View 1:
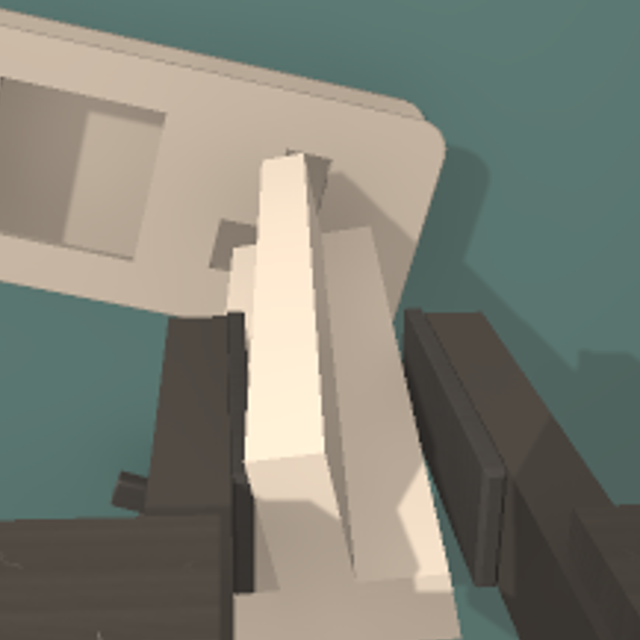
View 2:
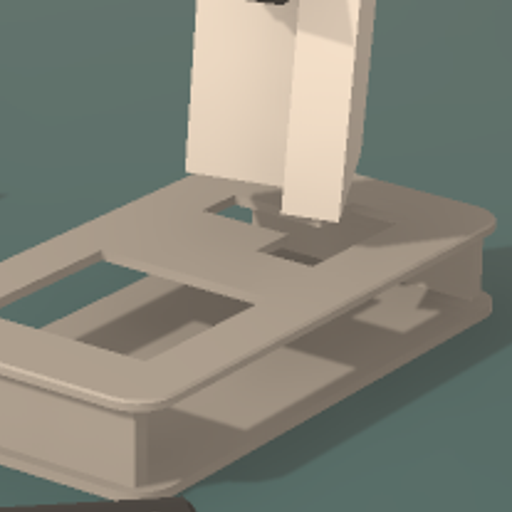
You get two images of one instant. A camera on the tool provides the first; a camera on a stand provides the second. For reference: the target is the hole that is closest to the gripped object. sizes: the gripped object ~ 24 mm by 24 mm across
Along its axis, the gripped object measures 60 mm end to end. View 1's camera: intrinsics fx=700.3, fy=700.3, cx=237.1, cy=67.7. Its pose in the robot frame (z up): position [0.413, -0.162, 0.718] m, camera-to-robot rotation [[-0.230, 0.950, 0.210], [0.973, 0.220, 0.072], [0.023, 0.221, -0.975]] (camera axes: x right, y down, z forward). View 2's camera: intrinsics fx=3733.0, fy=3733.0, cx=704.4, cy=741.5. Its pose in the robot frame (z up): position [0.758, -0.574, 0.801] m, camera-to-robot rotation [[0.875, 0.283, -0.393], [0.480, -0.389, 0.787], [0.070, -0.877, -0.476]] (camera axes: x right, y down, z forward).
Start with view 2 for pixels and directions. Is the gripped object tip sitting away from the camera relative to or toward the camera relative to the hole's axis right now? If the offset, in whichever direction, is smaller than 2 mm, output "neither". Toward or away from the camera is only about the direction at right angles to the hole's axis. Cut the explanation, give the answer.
neither

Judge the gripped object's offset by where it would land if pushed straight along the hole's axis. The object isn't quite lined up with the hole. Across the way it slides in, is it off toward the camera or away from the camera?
away

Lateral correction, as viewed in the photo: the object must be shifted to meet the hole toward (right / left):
Right

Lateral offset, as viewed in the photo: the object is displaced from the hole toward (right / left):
Left

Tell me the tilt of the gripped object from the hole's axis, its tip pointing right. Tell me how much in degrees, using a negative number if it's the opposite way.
-3

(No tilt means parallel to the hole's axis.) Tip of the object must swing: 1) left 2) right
2

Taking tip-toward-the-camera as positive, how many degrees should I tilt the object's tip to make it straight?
6 degrees

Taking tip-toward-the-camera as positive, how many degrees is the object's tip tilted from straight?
-6 degrees

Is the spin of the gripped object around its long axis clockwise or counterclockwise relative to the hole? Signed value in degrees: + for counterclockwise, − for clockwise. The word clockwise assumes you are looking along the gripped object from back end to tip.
26

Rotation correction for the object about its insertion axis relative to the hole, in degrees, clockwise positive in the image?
+26

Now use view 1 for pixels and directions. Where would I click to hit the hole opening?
(292, 219)

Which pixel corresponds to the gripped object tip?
(297, 219)

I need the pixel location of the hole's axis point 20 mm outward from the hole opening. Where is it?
(305, 275)

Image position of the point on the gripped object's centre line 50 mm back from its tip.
(307, 468)

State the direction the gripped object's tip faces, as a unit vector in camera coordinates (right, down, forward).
[0.06, -0.31, 0.95]

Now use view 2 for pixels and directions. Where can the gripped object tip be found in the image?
(269, 174)

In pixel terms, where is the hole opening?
(289, 222)

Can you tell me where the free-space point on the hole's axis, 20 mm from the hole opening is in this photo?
(291, 93)

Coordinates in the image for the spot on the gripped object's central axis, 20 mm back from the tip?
(280, 49)

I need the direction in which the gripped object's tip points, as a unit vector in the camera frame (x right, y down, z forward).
[-0.14, 0.82, 0.56]

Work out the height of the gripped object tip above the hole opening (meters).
0.007 m

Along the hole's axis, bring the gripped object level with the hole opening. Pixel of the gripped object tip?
(269, 218)

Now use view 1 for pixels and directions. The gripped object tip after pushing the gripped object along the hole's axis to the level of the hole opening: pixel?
(292, 202)

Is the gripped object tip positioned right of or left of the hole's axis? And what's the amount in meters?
right, 0.001 m

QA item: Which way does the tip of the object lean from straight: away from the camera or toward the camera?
The tip leans 4° toward the camera.

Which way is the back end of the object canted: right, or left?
It's canted left.

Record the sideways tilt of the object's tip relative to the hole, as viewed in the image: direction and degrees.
Right, 6°
